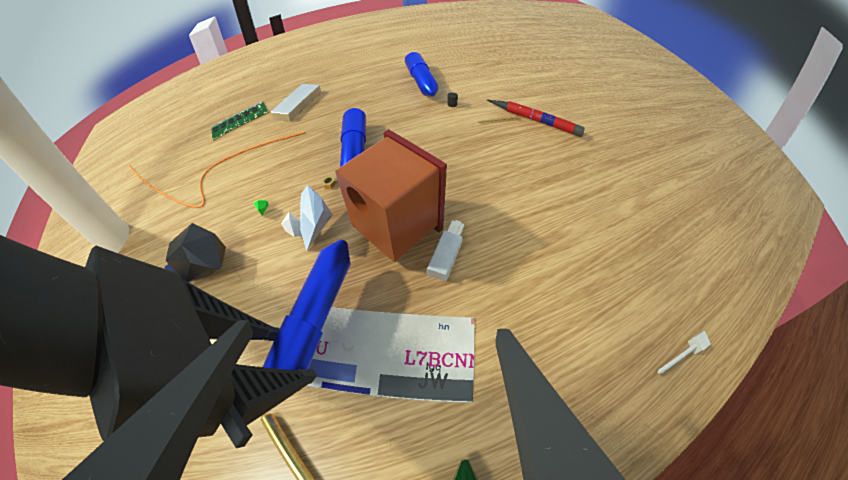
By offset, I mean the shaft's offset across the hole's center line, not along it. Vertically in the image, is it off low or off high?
Low
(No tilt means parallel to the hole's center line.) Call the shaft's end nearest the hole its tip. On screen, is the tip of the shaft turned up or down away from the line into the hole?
up
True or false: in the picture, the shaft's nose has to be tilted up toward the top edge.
False
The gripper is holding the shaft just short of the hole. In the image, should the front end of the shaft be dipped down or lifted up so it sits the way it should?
down
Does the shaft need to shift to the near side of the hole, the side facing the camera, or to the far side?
near
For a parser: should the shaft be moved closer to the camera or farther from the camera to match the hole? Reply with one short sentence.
It should be moved closer to the camera.
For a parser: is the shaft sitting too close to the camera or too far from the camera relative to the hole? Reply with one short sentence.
It is too far from the camera.
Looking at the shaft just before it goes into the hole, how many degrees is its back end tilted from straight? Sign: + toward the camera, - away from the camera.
+17°
